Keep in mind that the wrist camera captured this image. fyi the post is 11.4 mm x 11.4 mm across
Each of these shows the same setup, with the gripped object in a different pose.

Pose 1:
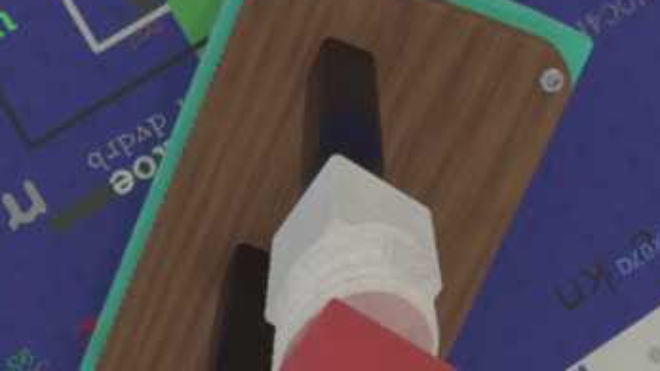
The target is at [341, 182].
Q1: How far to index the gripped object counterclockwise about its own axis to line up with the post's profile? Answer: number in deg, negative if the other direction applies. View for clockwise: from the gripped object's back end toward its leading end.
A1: 12
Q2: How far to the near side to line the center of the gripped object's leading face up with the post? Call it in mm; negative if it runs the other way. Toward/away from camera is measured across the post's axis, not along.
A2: 1.2
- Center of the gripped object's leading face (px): [351, 226]

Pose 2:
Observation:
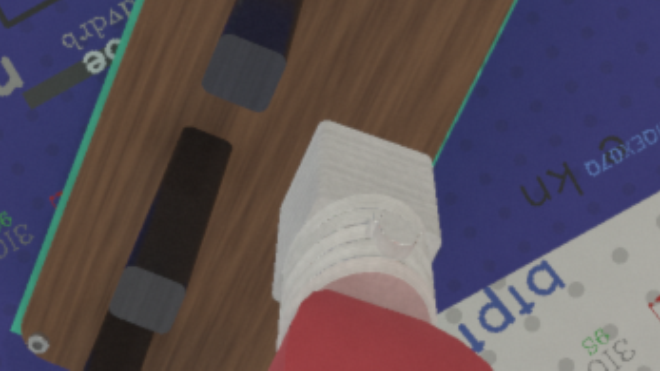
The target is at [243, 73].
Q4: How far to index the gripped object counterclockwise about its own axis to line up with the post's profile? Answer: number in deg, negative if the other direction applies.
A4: 0
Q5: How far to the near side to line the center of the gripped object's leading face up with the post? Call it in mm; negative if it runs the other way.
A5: 5.1
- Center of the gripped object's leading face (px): [355, 184]

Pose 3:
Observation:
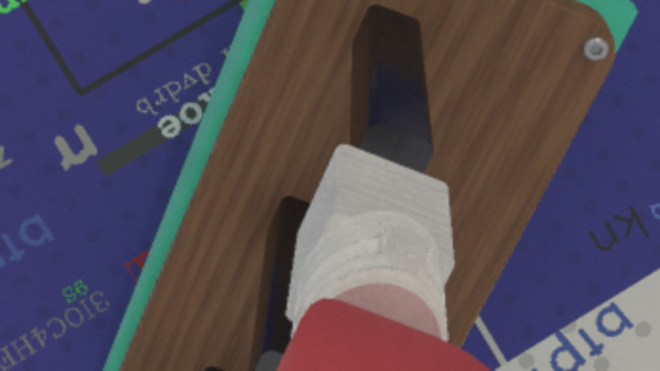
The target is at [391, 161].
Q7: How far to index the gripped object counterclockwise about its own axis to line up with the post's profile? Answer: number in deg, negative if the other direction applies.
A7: 0
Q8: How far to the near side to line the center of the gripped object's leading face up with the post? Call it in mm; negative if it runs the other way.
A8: -1.4
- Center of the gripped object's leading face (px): [372, 211]

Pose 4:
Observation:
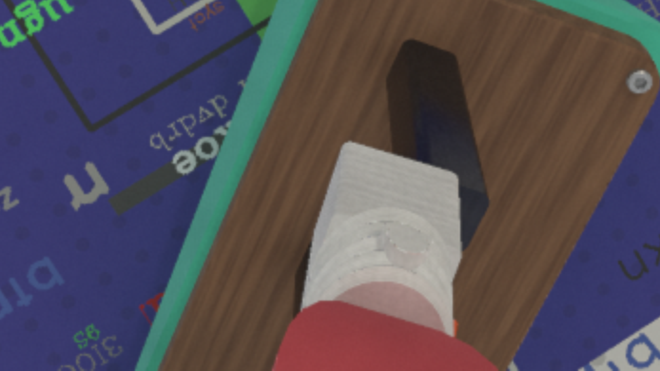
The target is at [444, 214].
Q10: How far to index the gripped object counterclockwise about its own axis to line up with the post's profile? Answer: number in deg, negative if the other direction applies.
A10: -6
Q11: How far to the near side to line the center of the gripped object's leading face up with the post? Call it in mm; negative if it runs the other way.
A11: -5.2
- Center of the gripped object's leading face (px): [385, 206]
